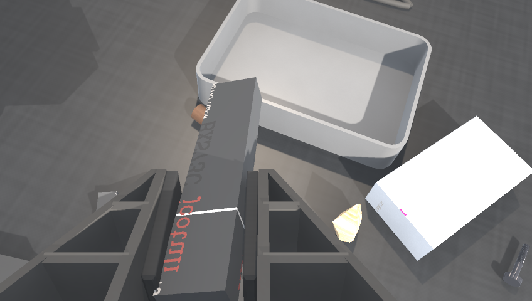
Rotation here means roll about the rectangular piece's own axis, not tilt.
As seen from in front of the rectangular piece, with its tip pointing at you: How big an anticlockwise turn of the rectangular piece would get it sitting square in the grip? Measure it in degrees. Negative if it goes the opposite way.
13

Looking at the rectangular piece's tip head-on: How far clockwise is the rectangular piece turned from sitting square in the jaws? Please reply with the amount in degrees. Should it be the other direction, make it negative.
13

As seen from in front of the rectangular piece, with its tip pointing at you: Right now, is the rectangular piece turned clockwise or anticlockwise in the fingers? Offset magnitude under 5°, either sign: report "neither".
clockwise
